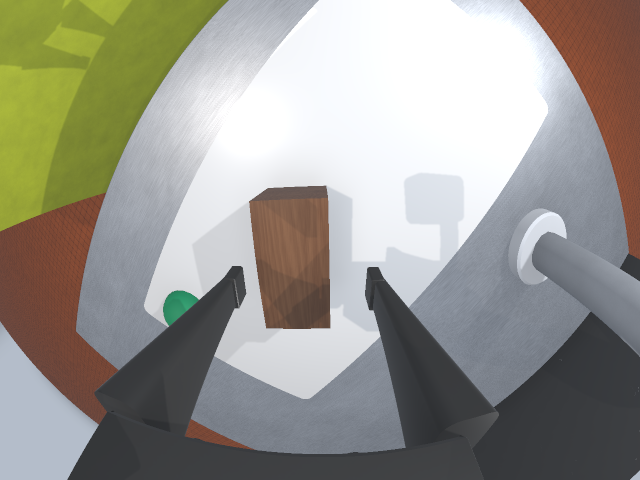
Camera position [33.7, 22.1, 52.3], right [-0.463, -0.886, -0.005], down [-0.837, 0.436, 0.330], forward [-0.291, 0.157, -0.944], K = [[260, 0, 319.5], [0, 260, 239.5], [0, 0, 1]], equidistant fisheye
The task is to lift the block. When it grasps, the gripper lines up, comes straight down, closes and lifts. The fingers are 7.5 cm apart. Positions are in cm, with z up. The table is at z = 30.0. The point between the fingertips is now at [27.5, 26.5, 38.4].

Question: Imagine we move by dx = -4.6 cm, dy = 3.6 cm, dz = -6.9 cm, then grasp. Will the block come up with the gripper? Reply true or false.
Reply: true

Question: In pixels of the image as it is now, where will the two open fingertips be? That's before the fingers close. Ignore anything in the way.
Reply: [260, 299] and [338, 300]

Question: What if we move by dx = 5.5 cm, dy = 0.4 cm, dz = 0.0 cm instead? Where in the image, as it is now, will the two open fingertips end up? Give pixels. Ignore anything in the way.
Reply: [192, 207] and [318, 205]

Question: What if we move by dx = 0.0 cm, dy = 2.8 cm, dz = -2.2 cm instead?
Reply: [223, 280] and [324, 283]

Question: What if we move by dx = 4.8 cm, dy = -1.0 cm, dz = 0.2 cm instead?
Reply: [214, 206] and [347, 205]

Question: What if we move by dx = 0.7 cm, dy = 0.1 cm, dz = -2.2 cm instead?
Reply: [246, 258] and [355, 258]

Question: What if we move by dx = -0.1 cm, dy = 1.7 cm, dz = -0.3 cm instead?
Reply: [226, 289] and [340, 291]

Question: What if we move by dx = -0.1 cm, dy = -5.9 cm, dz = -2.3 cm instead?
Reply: [329, 228] and [436, 229]

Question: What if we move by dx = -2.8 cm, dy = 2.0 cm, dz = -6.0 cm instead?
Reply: [262, 282] and [347, 283]
